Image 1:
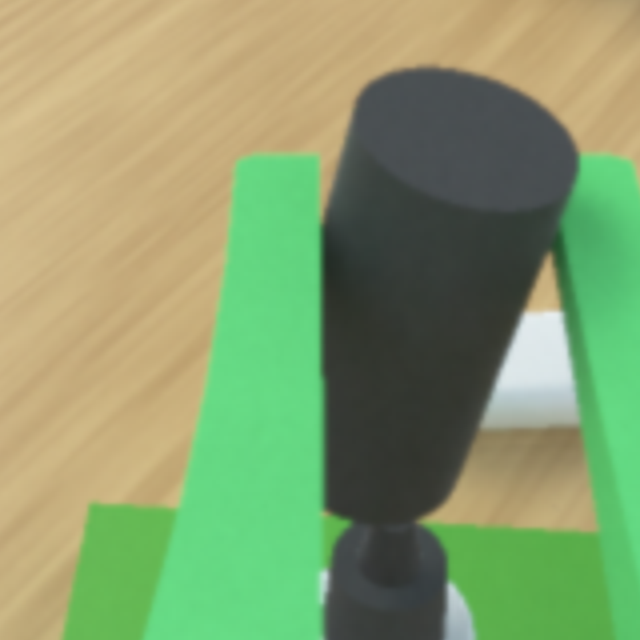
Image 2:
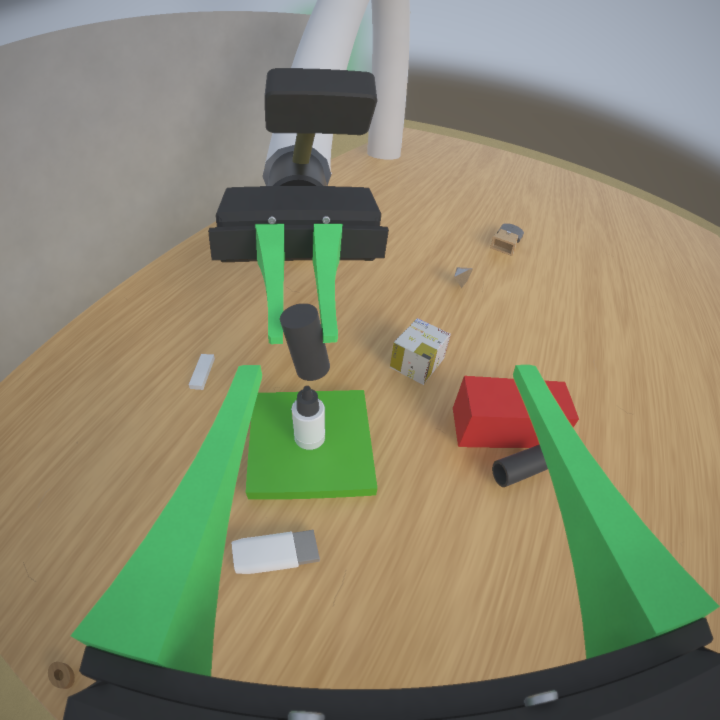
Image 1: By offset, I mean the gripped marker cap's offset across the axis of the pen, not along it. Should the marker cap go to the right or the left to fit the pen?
It should go to the right.
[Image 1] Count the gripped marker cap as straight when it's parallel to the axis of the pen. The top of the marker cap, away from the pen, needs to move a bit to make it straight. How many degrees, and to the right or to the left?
10° to the left
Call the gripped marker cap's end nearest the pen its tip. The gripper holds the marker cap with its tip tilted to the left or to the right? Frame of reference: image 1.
The tip is tilted to the left.
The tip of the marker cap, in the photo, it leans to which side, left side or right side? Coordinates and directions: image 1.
left
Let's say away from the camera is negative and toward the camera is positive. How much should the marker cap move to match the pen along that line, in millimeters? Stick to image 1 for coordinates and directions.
-3 mm
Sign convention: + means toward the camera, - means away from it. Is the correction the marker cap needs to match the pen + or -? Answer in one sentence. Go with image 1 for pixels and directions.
The correction is -.
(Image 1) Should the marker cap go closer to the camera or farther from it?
Farther
